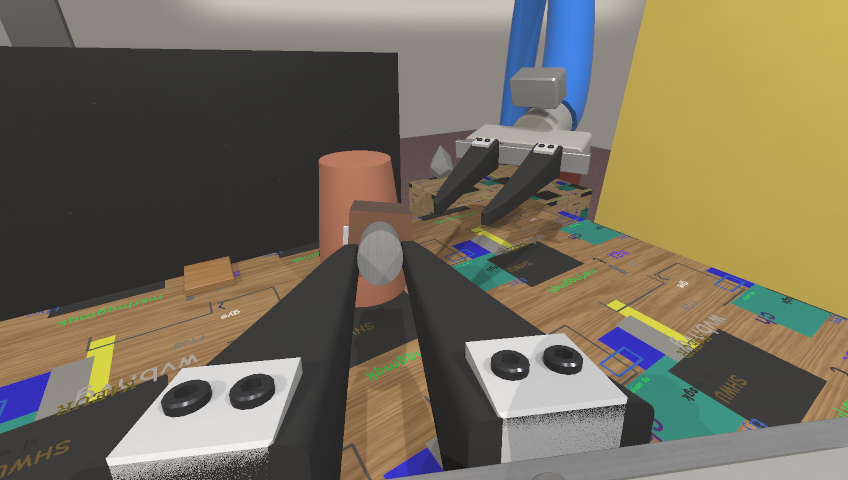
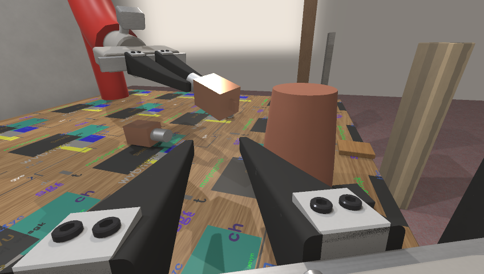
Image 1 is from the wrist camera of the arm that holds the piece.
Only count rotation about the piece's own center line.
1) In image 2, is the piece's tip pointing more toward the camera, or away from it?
Toward
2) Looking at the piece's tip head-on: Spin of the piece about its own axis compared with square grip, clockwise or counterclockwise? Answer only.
Counterclockwise
